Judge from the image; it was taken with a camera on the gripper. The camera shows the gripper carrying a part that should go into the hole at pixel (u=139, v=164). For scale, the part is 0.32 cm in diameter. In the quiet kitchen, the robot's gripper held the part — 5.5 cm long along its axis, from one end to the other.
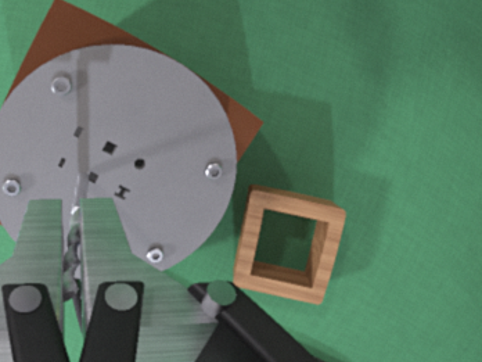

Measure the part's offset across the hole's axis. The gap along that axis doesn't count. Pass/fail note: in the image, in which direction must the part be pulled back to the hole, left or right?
Right

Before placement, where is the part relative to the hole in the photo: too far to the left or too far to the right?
It's too far to the left.

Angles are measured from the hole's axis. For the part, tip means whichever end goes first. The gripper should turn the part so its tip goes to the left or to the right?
So the tip goes to the left.

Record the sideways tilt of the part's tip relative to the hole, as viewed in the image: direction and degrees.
Right, 3°
